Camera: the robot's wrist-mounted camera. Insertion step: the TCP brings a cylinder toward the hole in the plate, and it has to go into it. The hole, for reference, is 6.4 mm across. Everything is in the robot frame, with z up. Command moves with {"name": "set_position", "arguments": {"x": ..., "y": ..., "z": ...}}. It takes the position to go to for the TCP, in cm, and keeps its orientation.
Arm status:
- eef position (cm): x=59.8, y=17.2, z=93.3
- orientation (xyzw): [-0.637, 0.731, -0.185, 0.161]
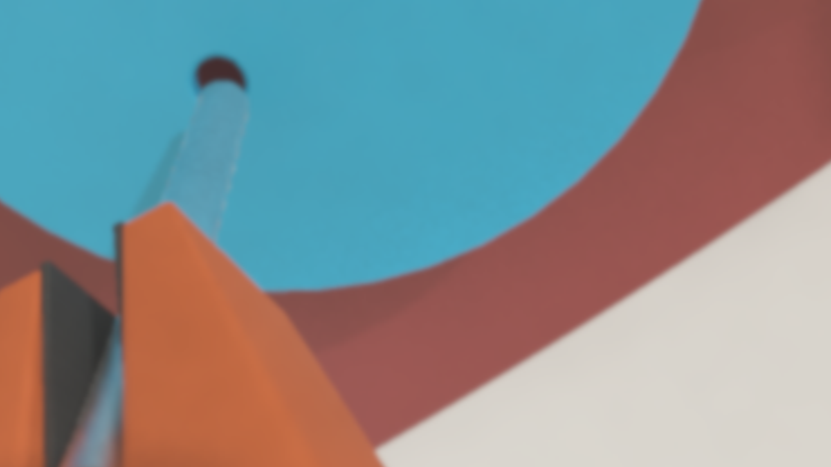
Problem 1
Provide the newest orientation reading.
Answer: [-0.637, 0.731, -0.185, 0.161]
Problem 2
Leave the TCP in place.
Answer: {"name": "set_position", "arguments": {"x": 59.8, "y": 17.2, "z": 93.3}}
